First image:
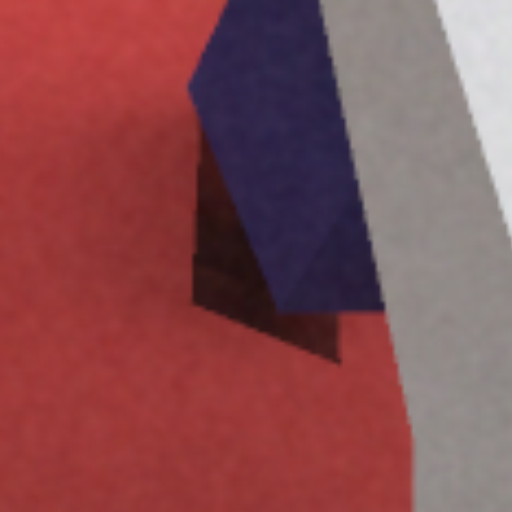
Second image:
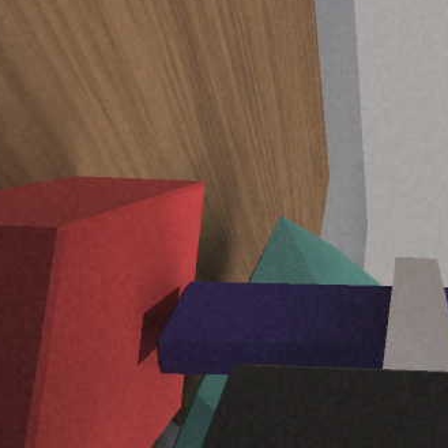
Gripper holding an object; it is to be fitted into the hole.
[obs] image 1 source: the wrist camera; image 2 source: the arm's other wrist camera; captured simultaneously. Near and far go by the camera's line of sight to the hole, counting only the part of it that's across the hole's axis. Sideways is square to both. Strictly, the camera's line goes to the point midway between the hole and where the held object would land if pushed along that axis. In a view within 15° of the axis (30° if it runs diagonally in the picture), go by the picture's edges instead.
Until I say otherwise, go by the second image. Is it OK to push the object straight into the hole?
Not yet. Turn the object 24 degrees clockwise, as seen from its back end. Then slide it straight in.
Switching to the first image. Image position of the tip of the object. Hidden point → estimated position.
(283, 200)
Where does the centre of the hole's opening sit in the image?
(266, 217)
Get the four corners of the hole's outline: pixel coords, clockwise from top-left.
(201, 87), (335, 137), (340, 365), (191, 303)
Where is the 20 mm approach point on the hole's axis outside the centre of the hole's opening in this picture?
(394, 5)
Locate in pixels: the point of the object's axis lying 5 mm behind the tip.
(311, 150)
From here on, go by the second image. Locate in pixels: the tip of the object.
(172, 324)
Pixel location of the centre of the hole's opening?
(160, 322)
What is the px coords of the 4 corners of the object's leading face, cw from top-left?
(184, 288), (186, 311), (158, 365), (155, 340)
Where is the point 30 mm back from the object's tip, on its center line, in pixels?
(367, 328)
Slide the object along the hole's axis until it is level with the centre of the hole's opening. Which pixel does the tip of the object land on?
(160, 324)
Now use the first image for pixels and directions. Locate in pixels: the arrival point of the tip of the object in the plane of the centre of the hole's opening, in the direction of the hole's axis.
(273, 216)
